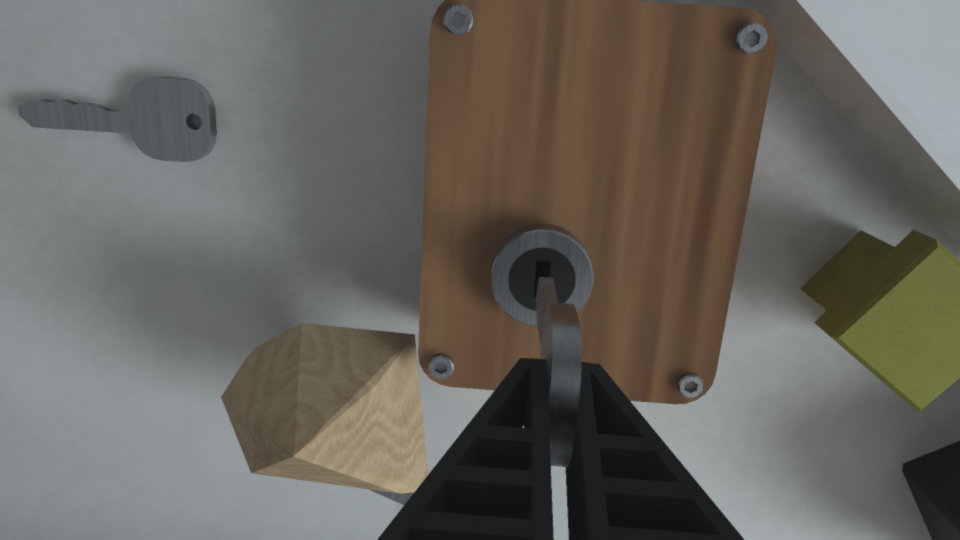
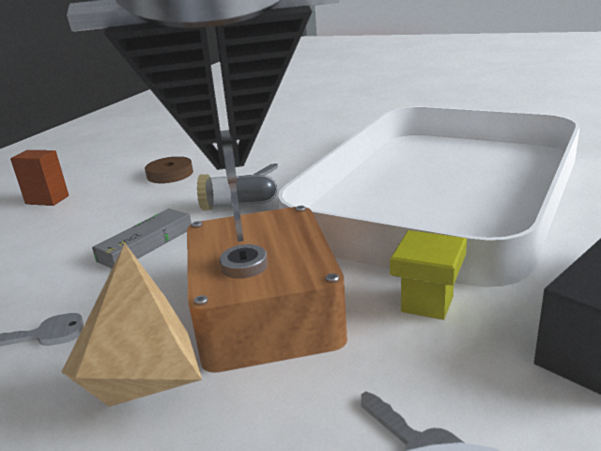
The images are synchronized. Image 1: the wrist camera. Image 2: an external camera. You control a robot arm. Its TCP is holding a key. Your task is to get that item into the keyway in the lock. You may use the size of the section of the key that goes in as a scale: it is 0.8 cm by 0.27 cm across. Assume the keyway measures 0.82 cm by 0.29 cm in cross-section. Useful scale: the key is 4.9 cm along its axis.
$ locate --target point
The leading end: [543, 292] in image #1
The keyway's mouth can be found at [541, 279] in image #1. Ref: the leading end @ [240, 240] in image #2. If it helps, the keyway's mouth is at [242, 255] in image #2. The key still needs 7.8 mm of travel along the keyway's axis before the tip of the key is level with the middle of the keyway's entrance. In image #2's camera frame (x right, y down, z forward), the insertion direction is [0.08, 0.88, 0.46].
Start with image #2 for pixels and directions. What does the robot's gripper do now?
It's lined up and straight, so slide it straight in.
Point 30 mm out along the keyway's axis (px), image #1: [549, 337]
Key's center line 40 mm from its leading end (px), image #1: [557, 384]
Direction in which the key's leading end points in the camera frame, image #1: [0.04, -0.29, 0.96]
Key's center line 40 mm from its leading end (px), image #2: [228, 154]
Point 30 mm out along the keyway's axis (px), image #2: [233, 194]
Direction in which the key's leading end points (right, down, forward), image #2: [0.08, 0.89, 0.45]
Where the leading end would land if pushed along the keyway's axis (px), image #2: [242, 255]
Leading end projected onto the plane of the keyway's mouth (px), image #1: [541, 279]
